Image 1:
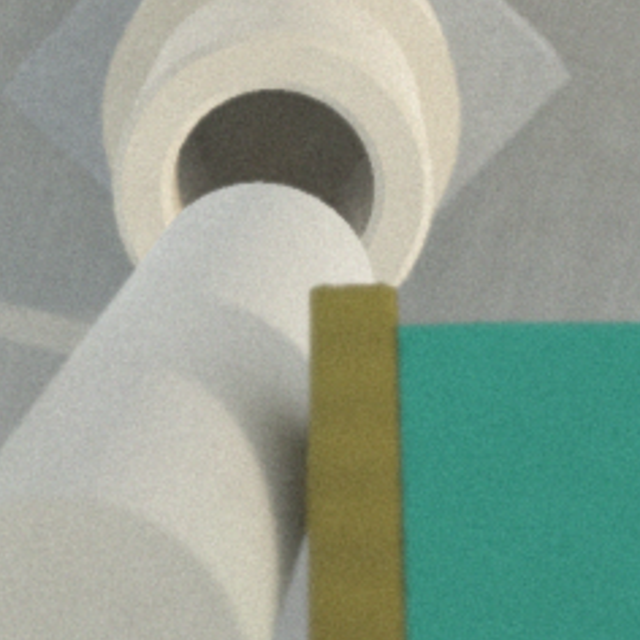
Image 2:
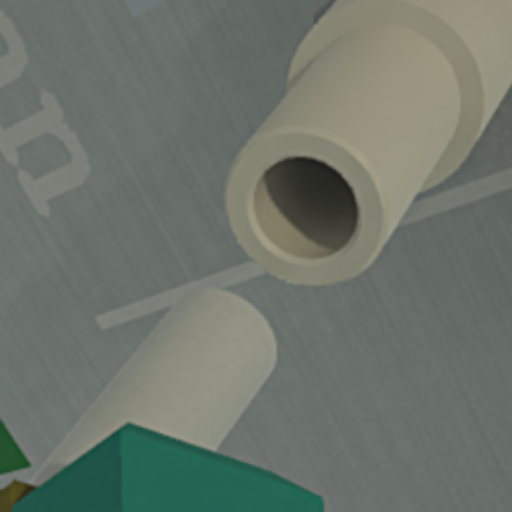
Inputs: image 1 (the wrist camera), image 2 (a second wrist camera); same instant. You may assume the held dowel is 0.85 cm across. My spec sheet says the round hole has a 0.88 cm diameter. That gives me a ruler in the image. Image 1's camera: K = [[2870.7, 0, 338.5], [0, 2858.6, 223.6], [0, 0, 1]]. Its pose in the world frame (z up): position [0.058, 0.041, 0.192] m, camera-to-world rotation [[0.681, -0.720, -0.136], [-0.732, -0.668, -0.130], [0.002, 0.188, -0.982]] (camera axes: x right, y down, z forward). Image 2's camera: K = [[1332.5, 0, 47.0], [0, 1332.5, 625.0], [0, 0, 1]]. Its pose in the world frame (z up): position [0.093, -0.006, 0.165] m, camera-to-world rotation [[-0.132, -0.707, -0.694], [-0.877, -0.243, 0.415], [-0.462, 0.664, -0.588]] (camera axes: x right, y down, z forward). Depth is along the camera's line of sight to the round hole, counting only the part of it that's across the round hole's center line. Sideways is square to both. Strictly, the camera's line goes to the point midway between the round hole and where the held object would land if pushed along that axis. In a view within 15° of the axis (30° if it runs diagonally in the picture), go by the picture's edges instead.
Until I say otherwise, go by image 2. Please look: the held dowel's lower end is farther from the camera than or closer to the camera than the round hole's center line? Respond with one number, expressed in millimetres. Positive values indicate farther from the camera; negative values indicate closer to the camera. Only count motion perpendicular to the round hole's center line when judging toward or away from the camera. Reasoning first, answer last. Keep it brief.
Leading end at (222, 339), round hole at (302, 211)
Gap along the axis ≈ 17.8 mm
Pushed straight in, it lands at (308, 219)
Its miss has a component of 3.3 px farther from the camera
Scale that way ≈ 11.04 px/mm
Offset = 3.3 / 11.04 = 0.3 mm
=> +0.3

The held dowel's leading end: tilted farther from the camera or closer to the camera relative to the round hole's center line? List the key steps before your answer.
If it were straight, the held dowel would be seen about 40° from end-on
It's seen about 44° from end-on
Its back end leans 44 - 40 = 4° farther from the camera, so its leading end points closer to the camera
=> closer
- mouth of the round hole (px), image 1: (272, 190)
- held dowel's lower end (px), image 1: (260, 295)
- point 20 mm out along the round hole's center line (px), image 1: (261, 288)
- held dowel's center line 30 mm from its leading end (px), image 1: (139, 531)
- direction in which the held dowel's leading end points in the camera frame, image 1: [0.08, -0.18, 0.98]
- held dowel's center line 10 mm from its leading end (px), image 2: (158, 423)
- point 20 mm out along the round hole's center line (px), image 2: (204, 347)
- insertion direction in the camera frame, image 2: [0.46, -0.66, 0.59]
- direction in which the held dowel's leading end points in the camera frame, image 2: [0.51, -0.68, 0.52]
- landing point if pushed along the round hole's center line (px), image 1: (270, 208)
